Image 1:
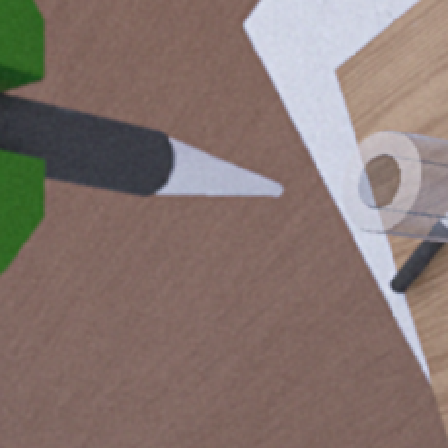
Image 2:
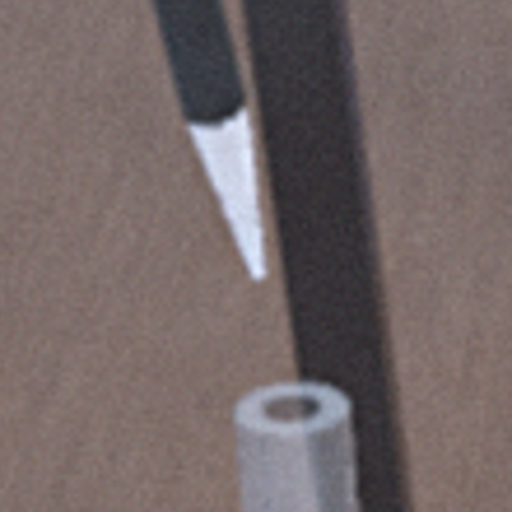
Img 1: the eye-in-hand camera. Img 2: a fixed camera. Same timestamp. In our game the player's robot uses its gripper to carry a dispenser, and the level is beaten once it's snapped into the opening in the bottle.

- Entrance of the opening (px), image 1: x=379, y=181
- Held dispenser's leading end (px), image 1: x=278, y=190
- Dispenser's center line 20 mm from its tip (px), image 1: x=174, y=168
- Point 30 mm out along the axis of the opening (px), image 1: x=200, y=154
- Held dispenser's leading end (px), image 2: x=259, y=274
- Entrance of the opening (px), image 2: x=291, y=408
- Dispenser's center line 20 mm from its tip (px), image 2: x=222, y=136
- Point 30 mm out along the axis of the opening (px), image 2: x=273, y=184
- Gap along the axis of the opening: 0.0176 m
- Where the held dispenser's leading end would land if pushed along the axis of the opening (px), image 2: x=269, y=403
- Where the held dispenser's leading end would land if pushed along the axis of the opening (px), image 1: x=380, y=204
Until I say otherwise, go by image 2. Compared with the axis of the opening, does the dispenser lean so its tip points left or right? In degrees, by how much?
Right, 8 deg
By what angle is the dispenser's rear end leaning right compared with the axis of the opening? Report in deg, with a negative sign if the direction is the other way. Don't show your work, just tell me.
-8
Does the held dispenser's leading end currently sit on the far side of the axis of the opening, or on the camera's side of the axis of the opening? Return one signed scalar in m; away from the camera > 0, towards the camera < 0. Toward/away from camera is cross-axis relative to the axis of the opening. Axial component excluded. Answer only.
0.0018
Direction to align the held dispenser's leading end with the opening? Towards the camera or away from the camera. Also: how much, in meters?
Towards, 0.0018 m
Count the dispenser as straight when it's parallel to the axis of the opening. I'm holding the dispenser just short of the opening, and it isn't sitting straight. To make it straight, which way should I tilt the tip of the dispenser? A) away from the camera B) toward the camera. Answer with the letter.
B
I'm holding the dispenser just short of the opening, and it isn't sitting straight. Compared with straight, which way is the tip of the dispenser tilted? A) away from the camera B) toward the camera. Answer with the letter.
A
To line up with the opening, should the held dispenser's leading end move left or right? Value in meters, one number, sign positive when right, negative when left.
0.0026
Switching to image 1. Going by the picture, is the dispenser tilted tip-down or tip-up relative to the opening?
tip-down
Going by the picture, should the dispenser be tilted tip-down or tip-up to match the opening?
tip-up
